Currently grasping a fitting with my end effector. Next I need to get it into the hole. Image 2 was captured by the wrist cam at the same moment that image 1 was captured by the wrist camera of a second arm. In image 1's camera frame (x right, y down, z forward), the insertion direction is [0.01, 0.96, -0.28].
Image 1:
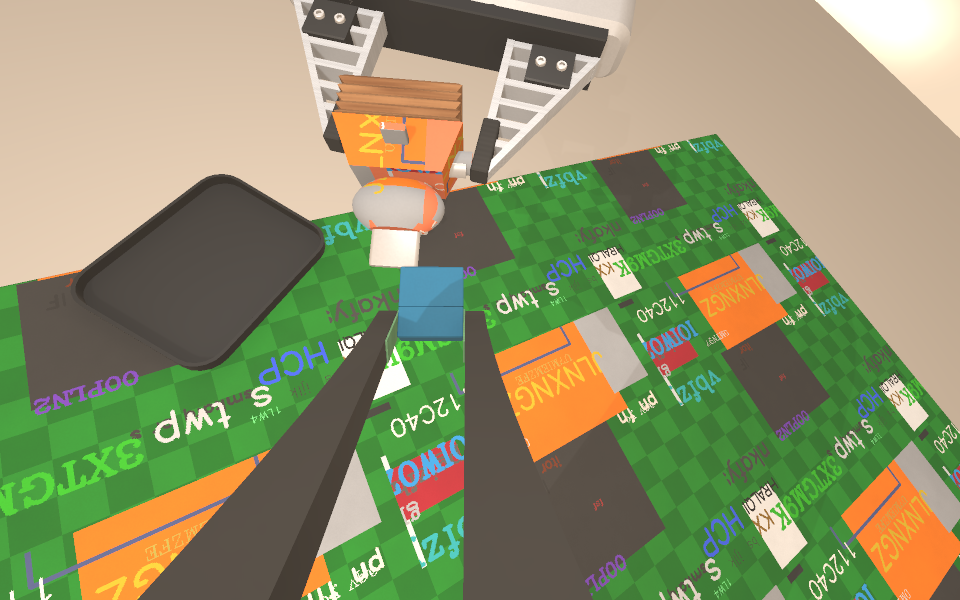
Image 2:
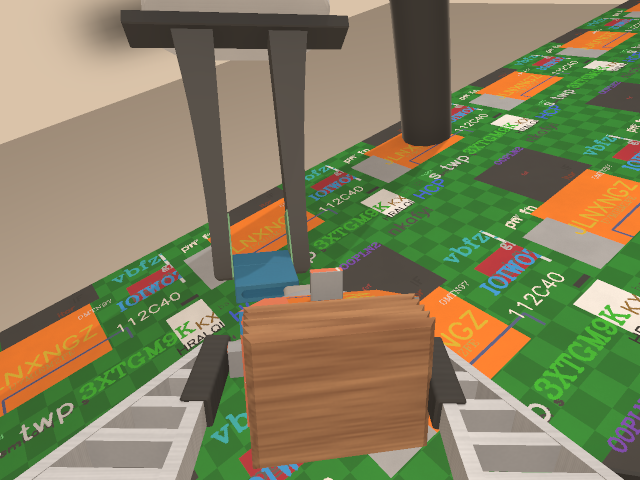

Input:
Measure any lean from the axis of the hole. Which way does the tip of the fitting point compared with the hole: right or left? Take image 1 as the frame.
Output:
Left

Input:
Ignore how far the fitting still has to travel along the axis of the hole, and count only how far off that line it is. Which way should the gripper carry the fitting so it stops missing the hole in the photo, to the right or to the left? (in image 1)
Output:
It should carry it to the right.

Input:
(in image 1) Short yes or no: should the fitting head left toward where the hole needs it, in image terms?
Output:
No

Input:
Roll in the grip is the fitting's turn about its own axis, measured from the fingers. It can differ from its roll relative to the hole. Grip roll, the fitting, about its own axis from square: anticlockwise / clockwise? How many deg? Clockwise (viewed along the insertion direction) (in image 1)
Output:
Anticlockwise, 1°

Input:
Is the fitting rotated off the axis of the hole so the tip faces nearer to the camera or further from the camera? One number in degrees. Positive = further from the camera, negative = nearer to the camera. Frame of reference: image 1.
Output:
+8

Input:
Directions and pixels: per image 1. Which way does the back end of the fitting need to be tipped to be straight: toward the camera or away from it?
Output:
The back end needs to be tipped away from the camera.
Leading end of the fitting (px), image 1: (393, 267)
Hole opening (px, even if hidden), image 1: (432, 269)
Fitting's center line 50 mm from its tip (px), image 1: (406, 131)
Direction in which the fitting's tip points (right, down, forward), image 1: [-0.06, 0.99, -0.15]
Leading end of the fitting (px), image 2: (308, 287)
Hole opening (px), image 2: (267, 292)
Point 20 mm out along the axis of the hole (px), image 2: (275, 327)
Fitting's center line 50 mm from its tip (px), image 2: (335, 373)
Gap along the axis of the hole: 0.7 mm
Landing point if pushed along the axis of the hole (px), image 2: (307, 286)
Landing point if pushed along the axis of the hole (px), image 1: (393, 269)

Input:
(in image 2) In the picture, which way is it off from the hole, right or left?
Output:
right

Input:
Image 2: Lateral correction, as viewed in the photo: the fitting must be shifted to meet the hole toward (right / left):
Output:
Left
